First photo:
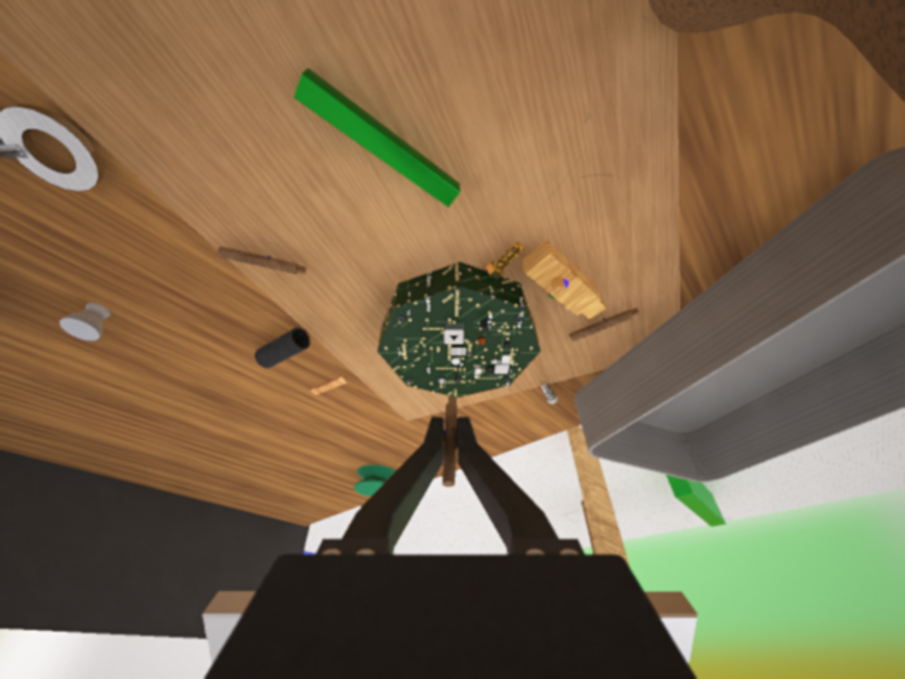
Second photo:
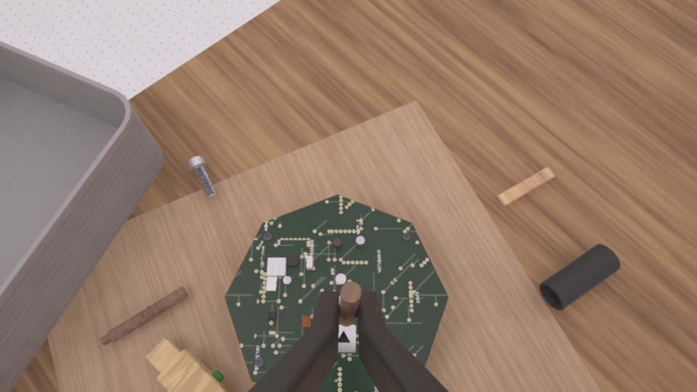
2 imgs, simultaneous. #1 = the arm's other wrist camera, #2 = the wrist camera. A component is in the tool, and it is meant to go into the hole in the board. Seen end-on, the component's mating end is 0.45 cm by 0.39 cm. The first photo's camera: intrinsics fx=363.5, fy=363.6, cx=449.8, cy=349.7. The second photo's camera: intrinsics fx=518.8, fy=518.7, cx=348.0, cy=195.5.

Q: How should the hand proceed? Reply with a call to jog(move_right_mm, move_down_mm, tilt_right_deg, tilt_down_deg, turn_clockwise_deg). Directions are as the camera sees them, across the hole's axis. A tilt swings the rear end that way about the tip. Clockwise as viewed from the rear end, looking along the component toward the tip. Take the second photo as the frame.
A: jog(-1.4, 0.3, -2, 0, -20)
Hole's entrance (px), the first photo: [454, 337]
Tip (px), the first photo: [451, 397]
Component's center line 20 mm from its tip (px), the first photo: [450, 432]
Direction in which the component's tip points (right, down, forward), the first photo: [0.04, -0.75, 0.66]
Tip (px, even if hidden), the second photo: [346, 320]
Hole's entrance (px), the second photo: [343, 338]
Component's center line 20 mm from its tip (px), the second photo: [348, 309]
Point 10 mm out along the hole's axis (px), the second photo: [343, 334]
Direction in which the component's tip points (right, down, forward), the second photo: [-0.04, 0.40, 0.91]
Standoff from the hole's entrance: 43.3 mm
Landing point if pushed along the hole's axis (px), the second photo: [346, 337]
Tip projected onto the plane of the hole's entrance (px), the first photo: [451, 337]
